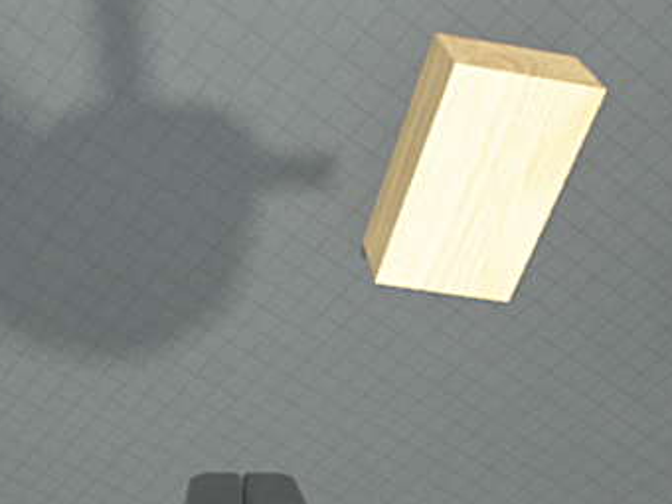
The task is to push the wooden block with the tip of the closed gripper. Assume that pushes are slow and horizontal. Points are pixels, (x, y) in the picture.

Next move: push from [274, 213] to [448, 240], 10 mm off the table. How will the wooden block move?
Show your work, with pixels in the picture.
In the picture, it goes mostly right.
The center of mass is at [472, 172].
The push's line passes below the center of mass.
Pushing right, below the center of mass, turns it counterclockwise.
Answer: It slides, and turns counterclockwise by about 35° (seen from above).
